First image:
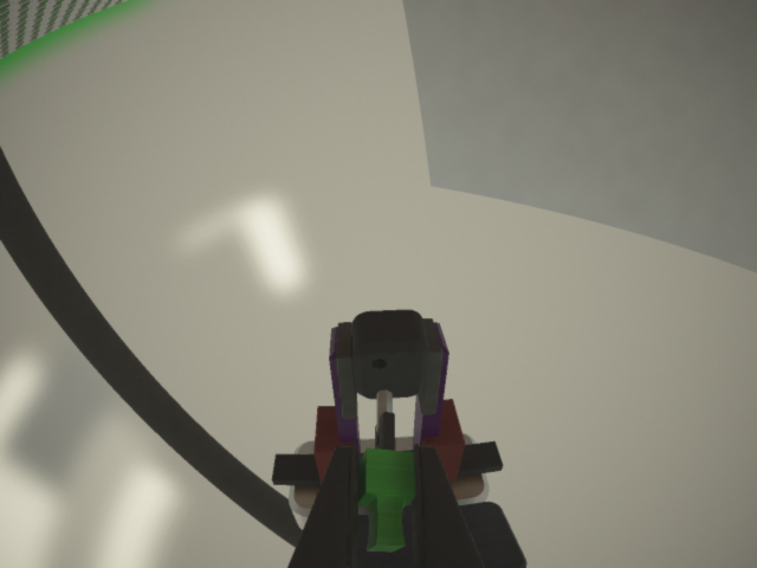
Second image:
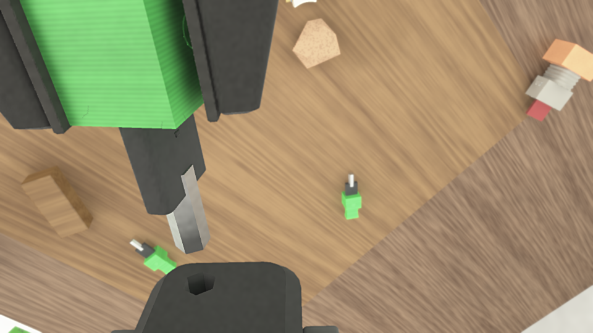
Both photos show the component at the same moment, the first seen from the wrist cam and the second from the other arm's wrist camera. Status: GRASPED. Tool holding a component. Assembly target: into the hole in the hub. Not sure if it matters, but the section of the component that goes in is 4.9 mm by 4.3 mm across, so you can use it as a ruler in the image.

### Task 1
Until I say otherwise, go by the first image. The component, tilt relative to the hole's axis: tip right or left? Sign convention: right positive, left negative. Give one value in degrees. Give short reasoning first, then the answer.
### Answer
Tip at [384, 393]
30 mm back along its center line: [384, 487]
If it were straight, that would be at [392, 484]
The difference has a component of 7.8 px left
At about 3.84 px/mm, that's 7.8 / 3.84 = 2.0 mm
Its rear end leans asin(2.0 / 30) = 4° that way, so its tip points right
So: 4
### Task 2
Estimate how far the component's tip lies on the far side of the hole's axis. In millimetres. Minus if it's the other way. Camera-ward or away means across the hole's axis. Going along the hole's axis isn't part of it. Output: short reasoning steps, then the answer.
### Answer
The first image: tip at [384, 393], hole at [379, 363]
The second image: tip at [193, 242], hole at [199, 282]
Let g be the gap along the axis, d the offset away from the first image's camera, and s the offset to the right in the first image
s ≈ 0.8 mm
In the first image it looks 9.3 mm out along the axis: 0.76 g + 0.65 d = 9.3
In the second image it looks 5.6 mm out along the axis: 0.75 g - 0.64 d - 0.17 s = 5.6
Solving: g = 9.9 mm, d = 2.7 mm
So: 2.7
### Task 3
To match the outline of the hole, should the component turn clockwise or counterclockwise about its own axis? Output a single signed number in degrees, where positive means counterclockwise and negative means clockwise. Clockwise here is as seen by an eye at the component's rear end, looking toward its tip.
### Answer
14
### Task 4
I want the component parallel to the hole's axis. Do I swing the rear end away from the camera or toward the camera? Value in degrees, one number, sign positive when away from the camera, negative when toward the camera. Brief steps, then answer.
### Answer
If it were straight, the component would be seen about 54° from end-on
It's seen about 58° from end-on
Its rear end leans 58 - 54 = 4° away from the camera, so its tip points toward the camera
So: -4
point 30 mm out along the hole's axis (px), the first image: [386, 447]
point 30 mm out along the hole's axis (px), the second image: [170, 102]
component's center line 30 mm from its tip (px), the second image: [134, 27]
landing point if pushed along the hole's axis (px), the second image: [201, 294]
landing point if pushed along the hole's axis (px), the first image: [382, 368]
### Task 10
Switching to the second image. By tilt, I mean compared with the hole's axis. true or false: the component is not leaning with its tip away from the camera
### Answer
false
